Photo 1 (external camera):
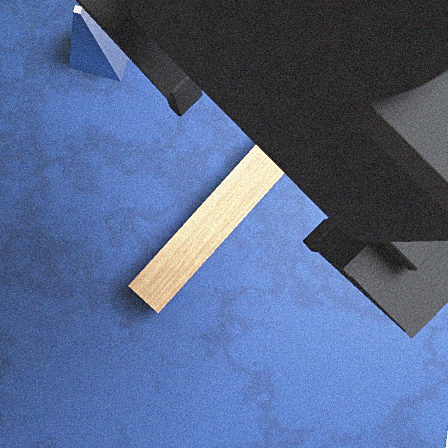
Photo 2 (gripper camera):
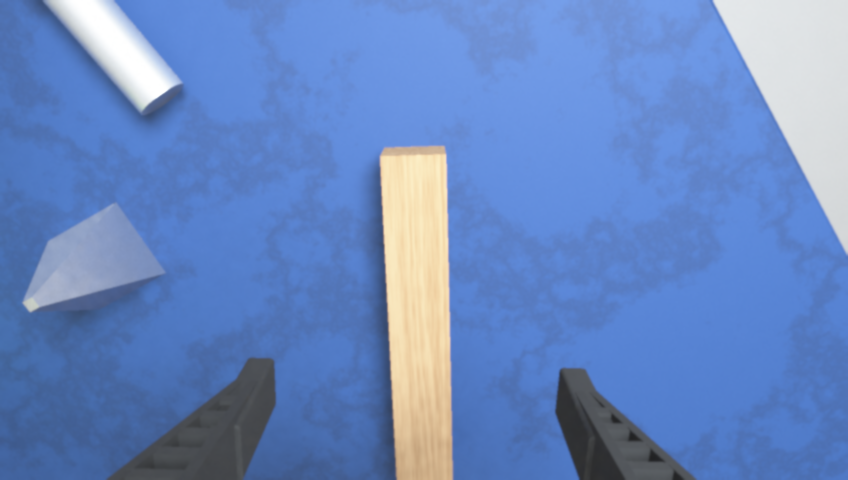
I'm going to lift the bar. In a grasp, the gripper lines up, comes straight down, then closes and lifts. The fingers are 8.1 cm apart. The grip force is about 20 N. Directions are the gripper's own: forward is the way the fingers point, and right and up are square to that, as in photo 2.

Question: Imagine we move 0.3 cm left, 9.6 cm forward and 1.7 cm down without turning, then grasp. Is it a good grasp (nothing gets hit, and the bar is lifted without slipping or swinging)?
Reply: Yes.

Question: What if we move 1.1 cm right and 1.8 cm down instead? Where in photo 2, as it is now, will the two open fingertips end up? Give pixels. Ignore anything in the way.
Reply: [315, 438] and [587, 446]

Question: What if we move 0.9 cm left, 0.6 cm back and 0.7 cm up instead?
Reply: [238, 368] and [531, 377]

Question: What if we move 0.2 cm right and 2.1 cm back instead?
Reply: [264, 423] and [581, 433]

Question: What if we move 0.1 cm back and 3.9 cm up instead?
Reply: [269, 254] and [571, 264]
